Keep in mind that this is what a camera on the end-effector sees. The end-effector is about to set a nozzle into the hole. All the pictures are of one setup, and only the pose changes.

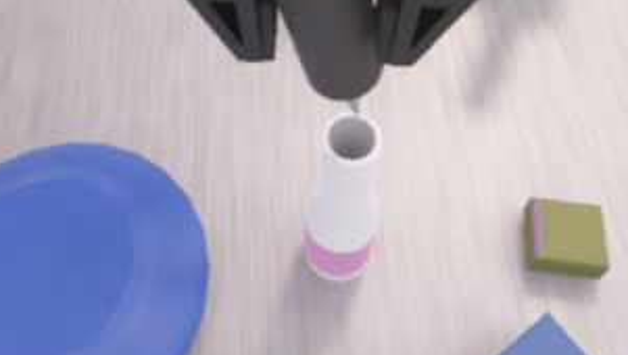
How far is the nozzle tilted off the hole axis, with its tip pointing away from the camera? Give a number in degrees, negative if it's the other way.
10
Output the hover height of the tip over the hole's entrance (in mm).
2.5 mm

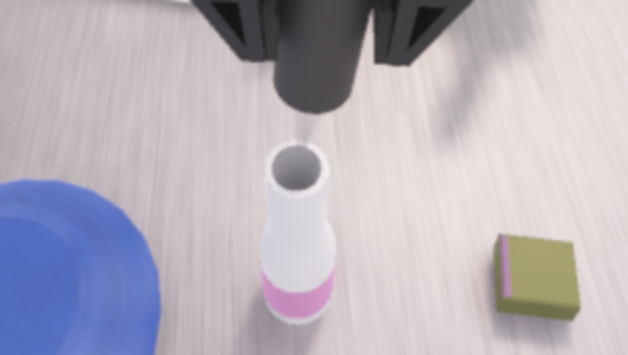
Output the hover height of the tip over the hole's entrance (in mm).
0.2 mm

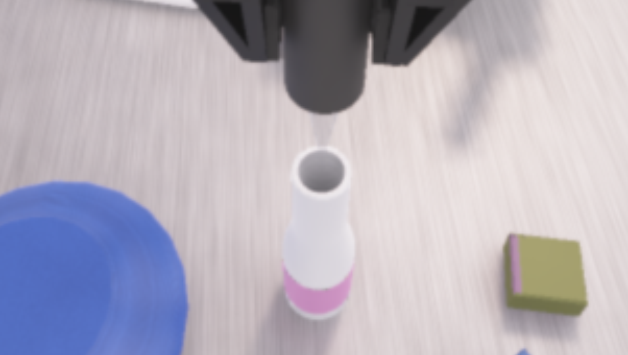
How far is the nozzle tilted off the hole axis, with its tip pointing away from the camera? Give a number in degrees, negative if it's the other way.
0
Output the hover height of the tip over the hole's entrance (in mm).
8.6 mm

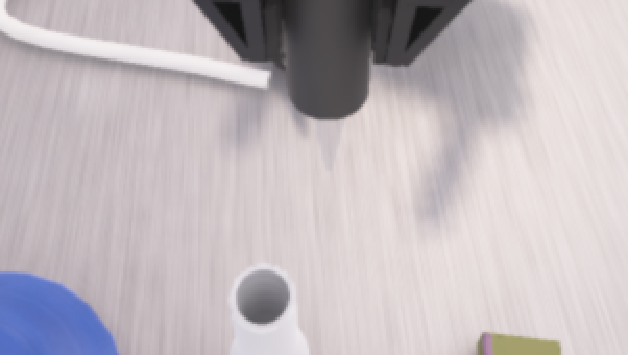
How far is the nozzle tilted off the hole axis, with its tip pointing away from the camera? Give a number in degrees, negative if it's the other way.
-6
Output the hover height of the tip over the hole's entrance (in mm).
9.2 mm

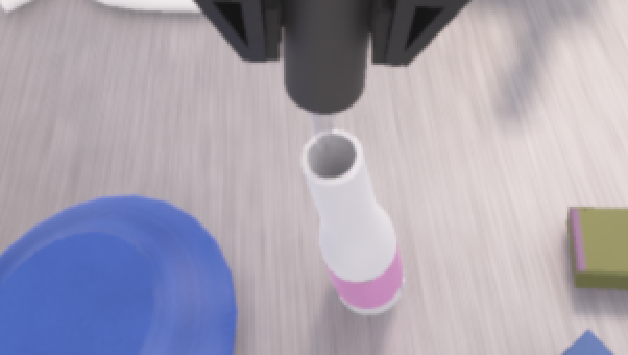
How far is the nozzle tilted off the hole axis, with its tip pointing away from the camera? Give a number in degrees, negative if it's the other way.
4
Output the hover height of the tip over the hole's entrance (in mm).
0.3 mm

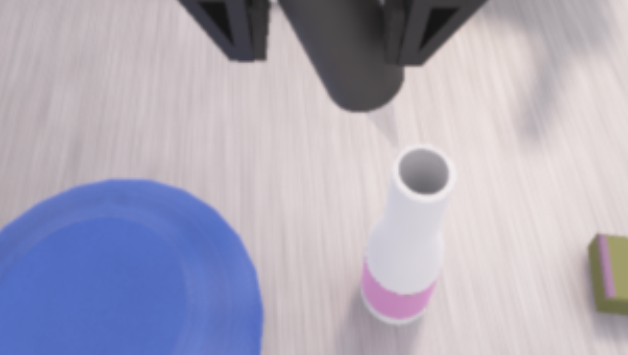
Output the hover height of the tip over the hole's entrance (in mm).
1.1 mm

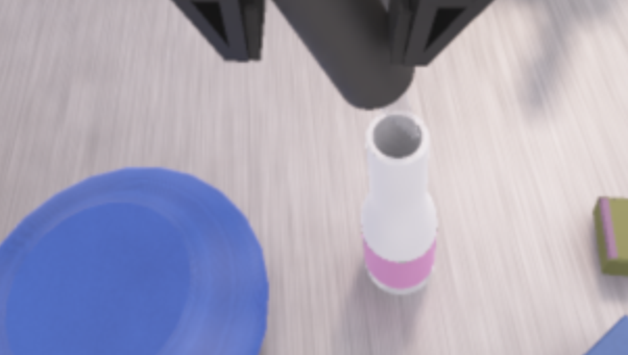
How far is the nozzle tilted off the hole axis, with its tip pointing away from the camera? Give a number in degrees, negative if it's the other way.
3
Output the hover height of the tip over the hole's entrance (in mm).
0.4 mm

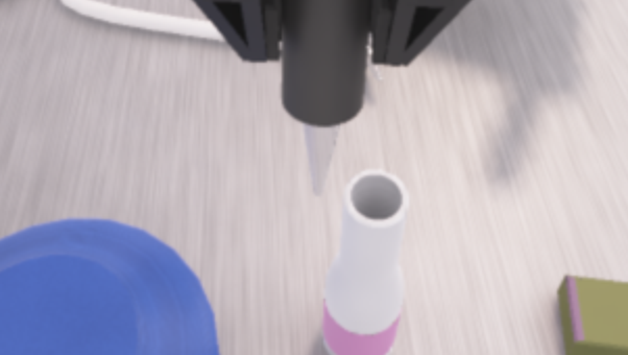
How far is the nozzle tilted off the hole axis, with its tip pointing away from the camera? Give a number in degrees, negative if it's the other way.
-11
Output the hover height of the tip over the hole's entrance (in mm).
1.3 mm
